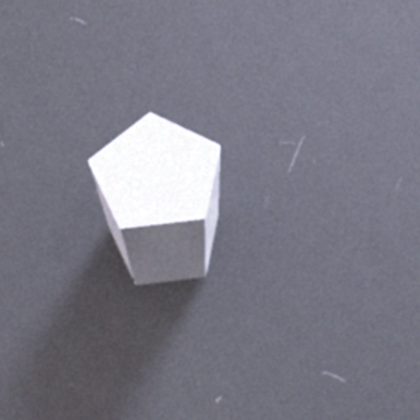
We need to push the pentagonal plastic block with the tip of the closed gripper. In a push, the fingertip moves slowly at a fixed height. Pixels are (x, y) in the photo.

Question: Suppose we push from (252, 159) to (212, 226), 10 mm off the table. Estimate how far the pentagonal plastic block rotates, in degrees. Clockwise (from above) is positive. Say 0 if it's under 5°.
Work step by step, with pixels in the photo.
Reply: In the photo, it goes mostly down.
The center of mass is at (161, 207). Projected to the push's height, it's at (164, 224).
The push's line passes right of the center of mass.
Pushing down, right of the center of mass, turns it clockwise.
Answer: 26
